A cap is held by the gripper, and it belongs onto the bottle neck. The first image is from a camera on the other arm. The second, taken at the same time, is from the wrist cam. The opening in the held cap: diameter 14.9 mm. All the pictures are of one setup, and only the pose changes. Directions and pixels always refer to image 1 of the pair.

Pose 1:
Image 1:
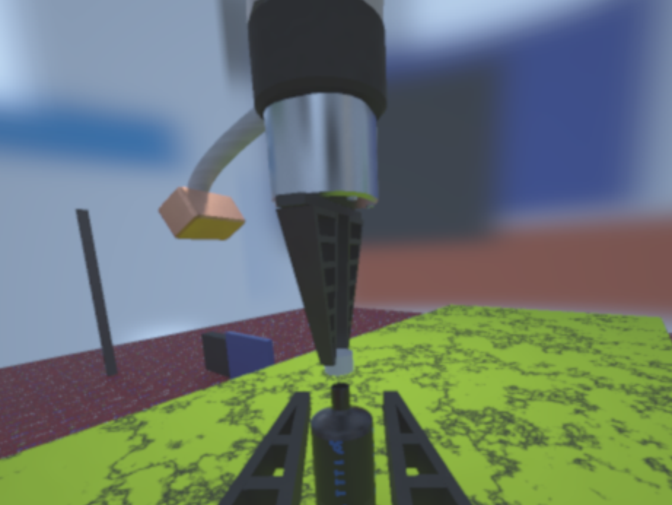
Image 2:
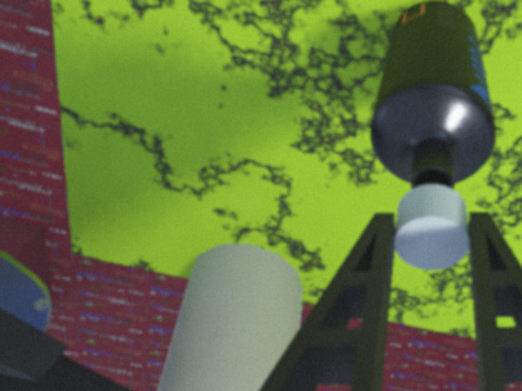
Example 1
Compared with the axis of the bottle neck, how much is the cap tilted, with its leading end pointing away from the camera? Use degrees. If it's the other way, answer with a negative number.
0
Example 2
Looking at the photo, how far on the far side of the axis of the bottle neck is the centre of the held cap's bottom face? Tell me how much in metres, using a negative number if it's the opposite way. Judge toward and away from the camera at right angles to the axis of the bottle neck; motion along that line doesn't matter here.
0.000
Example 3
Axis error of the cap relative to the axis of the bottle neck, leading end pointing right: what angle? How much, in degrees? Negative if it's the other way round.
0
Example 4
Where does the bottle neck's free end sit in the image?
[340, 385]
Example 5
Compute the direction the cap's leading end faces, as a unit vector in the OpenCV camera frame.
[0.04, 0.98, 0.19]

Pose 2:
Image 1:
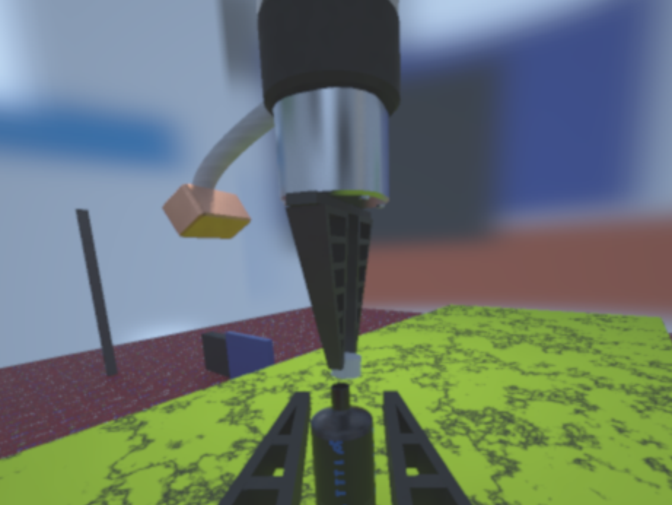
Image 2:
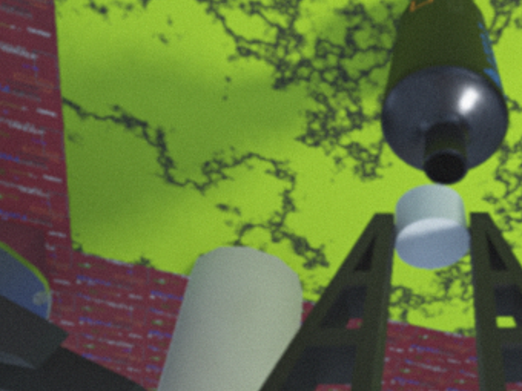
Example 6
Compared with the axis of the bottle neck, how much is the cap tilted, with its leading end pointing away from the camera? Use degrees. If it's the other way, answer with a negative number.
-3
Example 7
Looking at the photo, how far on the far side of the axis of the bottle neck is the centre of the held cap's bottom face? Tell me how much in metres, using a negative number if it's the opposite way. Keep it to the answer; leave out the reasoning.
-0.007
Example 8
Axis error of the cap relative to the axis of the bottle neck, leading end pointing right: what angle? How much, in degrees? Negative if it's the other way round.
-5
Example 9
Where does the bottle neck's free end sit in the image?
[340, 385]
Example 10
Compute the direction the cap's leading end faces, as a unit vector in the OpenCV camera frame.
[-0.03, 0.99, 0.13]

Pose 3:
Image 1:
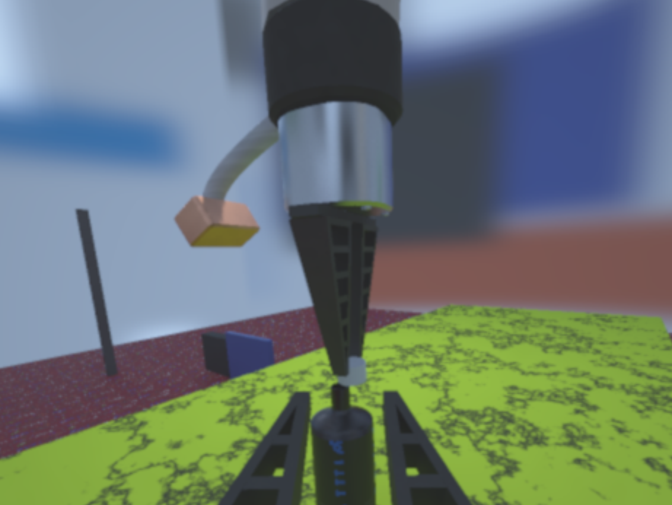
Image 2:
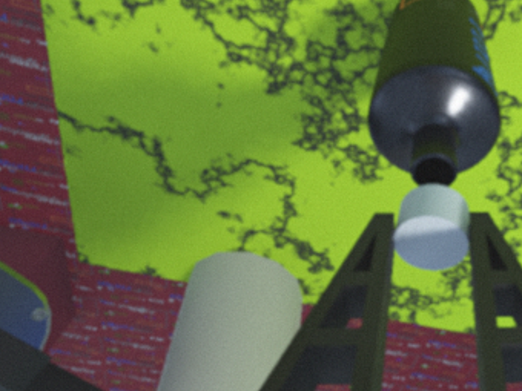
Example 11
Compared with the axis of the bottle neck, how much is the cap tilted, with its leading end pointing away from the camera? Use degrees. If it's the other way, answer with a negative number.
3
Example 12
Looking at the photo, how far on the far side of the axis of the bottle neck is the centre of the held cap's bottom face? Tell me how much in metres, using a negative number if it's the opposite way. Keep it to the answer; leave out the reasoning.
-0.004
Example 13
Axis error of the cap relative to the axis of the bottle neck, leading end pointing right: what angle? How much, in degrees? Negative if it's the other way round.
3
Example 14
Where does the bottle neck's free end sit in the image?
[340, 385]
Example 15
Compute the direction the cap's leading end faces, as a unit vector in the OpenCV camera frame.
[0.09, 0.97, 0.25]

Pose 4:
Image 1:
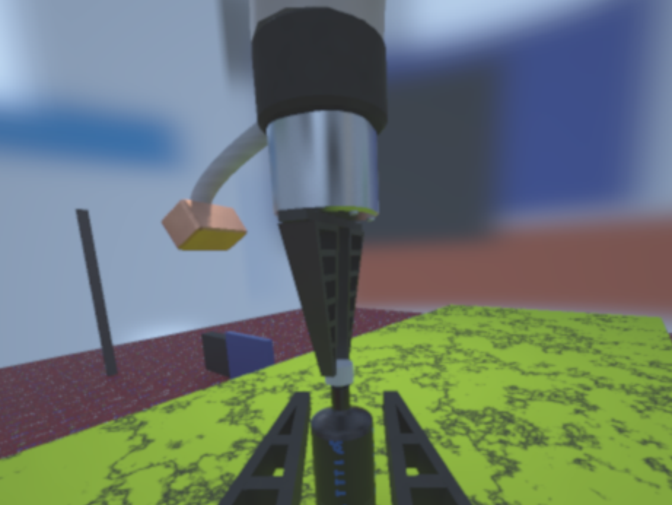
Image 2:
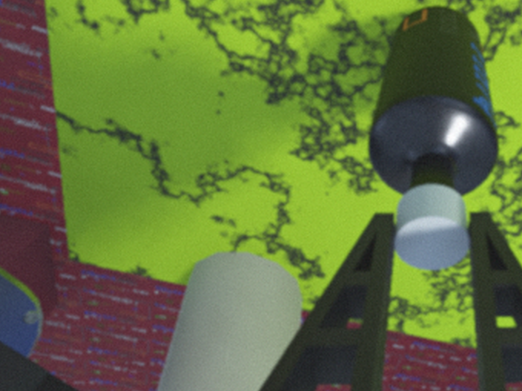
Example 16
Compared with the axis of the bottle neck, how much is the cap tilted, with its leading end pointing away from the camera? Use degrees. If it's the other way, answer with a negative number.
-2
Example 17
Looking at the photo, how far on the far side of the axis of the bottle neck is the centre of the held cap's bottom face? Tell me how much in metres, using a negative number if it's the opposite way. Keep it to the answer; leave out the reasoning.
0.000
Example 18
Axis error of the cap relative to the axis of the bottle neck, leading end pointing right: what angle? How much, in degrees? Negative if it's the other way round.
-1
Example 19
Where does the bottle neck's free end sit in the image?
[340, 385]
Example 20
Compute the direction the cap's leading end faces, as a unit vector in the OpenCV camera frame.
[0.03, 0.99, 0.15]

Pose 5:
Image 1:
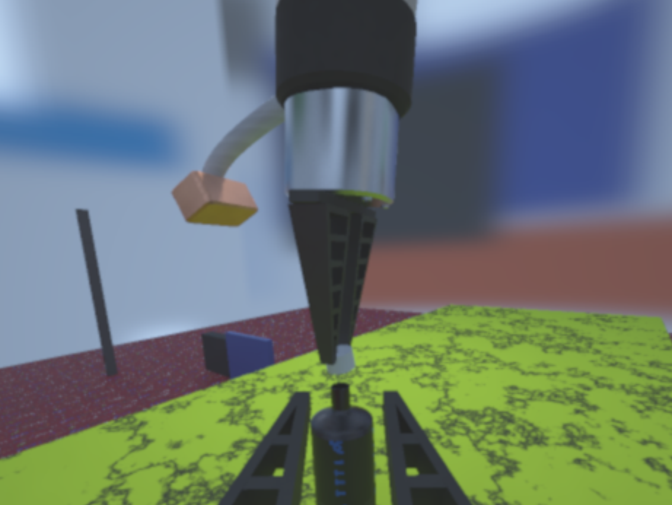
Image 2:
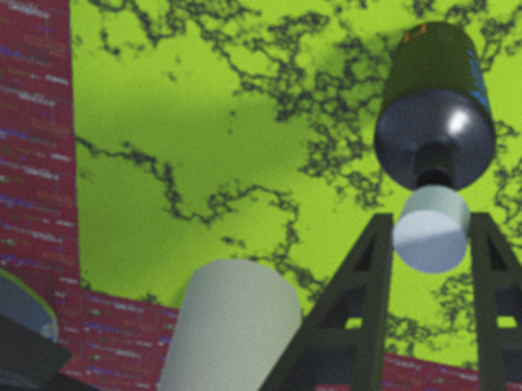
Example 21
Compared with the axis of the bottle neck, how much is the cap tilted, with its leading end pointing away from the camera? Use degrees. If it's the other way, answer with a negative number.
6
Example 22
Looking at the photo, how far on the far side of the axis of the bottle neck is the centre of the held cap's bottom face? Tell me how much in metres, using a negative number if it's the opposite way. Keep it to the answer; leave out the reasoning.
0.000
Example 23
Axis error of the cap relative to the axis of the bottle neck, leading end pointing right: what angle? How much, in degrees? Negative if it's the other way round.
8
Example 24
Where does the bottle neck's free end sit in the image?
[340, 385]
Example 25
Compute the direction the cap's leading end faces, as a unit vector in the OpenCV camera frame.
[0.18, 0.94, 0.29]

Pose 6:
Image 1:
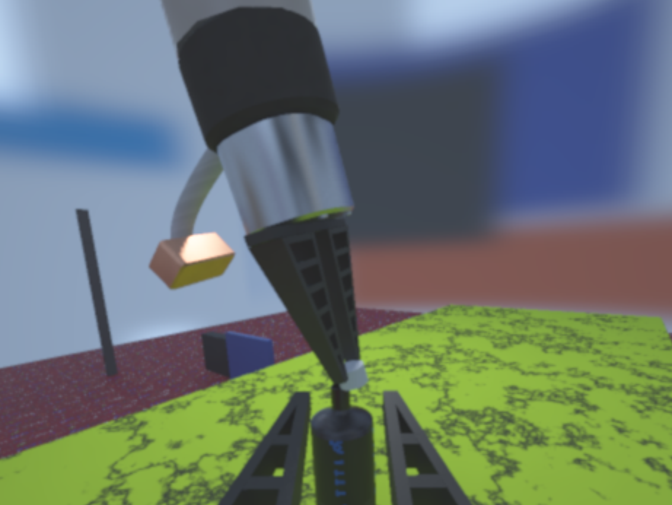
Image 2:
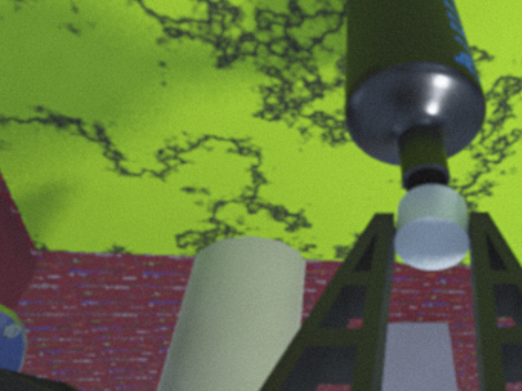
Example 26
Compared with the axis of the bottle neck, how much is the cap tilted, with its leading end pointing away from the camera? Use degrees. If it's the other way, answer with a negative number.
2
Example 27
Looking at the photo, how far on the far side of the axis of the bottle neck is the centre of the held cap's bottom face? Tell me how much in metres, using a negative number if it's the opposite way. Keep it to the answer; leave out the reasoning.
-0.003
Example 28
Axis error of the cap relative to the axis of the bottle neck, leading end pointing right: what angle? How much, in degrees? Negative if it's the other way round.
13
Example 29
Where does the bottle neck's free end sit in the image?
[340, 385]
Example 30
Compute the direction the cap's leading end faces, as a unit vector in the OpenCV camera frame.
[0.27, 0.94, 0.23]
